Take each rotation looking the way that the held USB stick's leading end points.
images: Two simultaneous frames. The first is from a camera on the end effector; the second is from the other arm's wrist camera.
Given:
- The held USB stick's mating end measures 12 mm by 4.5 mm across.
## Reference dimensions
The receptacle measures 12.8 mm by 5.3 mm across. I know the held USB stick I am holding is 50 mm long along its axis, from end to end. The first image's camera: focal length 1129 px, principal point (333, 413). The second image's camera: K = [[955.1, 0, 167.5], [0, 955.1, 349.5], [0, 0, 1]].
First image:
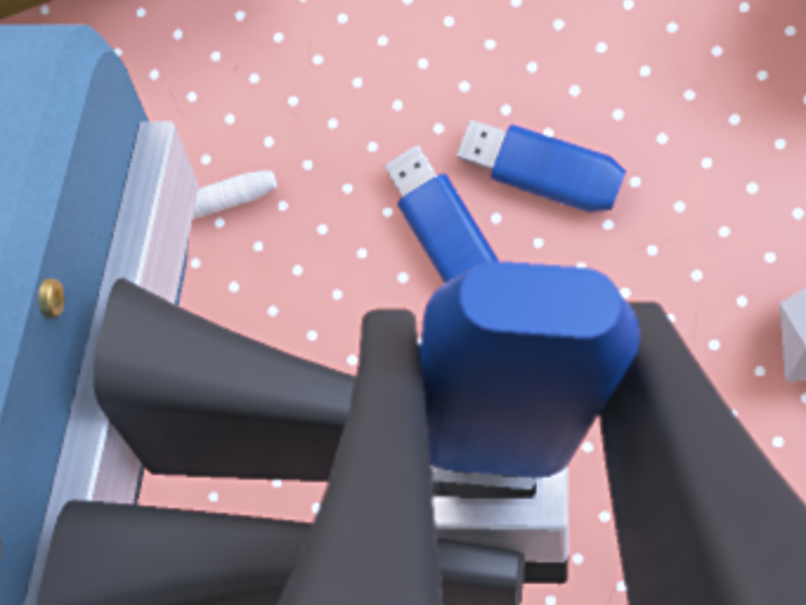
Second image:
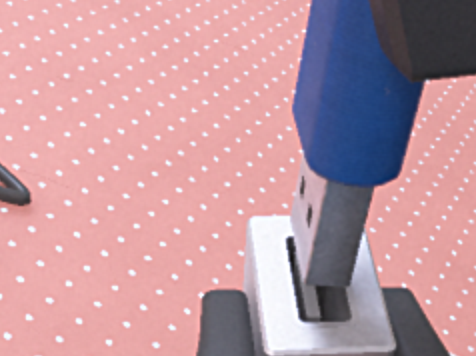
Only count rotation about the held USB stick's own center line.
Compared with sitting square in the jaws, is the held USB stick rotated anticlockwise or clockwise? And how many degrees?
7° clockwise
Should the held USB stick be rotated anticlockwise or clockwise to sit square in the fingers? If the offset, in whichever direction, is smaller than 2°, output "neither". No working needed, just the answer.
Anticlockwise
